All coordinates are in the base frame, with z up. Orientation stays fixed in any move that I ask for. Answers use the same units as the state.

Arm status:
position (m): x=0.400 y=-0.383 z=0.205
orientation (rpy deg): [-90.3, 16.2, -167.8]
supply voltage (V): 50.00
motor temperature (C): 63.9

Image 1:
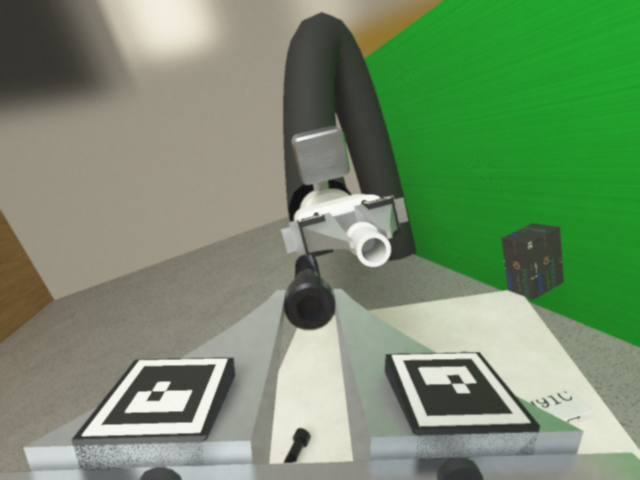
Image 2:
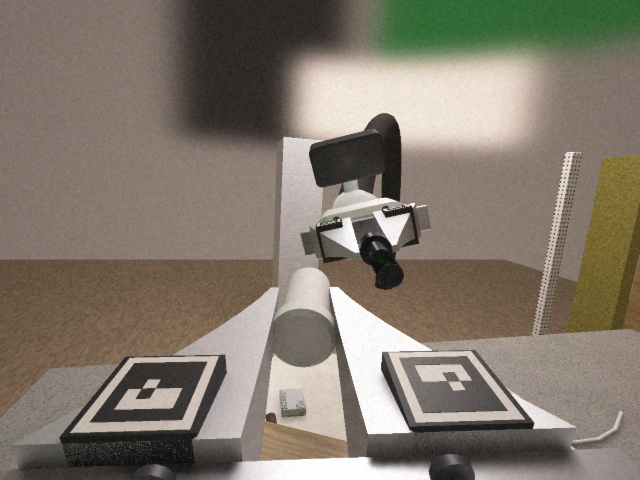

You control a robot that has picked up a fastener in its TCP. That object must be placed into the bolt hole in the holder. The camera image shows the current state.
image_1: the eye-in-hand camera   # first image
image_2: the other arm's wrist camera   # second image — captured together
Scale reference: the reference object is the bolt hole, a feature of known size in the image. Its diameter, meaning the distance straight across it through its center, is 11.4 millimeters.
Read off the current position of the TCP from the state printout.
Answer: x=0.400 y=-0.383 z=0.205

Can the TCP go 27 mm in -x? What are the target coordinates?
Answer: x=0.373 y=-0.383 z=0.205
